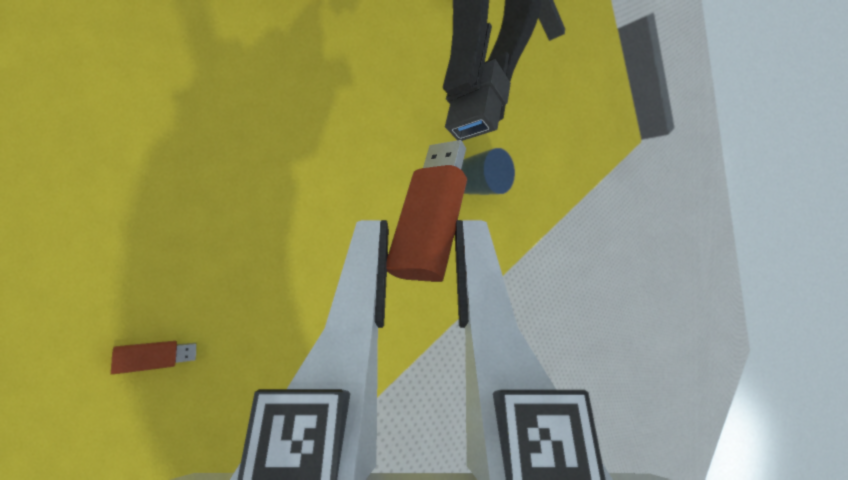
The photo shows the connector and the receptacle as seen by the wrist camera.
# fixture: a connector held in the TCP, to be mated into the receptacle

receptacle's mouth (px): (470, 129)
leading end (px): (447, 146)
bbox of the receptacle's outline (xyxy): [452, 119, 489, 138]
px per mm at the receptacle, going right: 2.7
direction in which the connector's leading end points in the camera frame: [0.24, -0.89, 0.39]
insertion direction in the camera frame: [0.21, -0.91, 0.36]
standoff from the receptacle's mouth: 14.5 mm
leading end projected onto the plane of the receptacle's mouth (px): (455, 112)
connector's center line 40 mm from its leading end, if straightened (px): (422, 256)
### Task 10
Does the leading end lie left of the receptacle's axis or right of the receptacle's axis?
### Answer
left
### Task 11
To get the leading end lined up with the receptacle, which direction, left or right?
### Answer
right
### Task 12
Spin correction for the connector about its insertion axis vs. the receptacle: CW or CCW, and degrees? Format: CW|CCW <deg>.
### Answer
CCW 9.7
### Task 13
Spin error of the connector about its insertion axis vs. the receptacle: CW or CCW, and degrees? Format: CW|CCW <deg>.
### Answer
CW 9.7
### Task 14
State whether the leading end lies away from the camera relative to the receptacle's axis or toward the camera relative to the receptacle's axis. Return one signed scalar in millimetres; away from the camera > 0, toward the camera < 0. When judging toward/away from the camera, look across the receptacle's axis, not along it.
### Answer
-6.9
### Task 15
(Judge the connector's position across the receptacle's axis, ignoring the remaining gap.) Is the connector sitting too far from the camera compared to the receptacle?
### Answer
No
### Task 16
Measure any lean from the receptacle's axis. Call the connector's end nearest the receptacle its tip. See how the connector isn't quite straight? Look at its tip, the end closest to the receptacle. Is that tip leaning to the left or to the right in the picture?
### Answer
Right
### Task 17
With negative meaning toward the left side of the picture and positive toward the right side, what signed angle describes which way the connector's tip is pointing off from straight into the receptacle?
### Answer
+1.8°
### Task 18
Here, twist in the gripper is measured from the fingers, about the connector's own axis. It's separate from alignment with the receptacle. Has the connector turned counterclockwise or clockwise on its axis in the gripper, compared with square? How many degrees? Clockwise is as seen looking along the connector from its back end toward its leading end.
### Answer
counterclockwise, 29.1 degrees
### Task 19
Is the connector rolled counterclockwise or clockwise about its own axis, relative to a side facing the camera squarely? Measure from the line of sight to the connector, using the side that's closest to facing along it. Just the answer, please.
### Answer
counterclockwise
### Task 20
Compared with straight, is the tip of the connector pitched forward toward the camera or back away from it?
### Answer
The tip is pitched back away from the camera.
